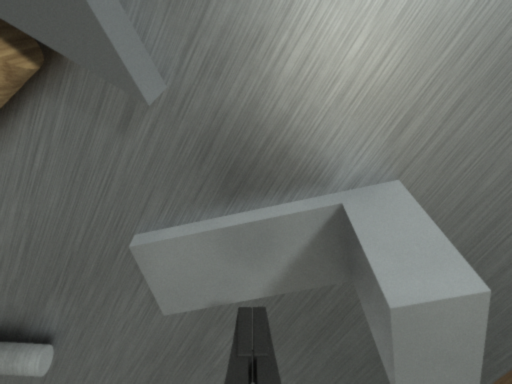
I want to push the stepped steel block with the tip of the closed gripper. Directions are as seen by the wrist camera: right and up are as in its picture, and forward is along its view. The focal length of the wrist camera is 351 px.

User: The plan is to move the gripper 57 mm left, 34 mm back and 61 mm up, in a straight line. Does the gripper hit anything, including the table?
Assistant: No

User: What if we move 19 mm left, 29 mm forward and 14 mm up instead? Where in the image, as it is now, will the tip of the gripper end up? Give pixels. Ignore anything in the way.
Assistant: [214, 272]

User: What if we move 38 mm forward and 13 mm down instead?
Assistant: [253, 318]

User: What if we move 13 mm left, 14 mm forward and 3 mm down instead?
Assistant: [225, 315]

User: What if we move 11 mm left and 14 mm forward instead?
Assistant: [227, 309]
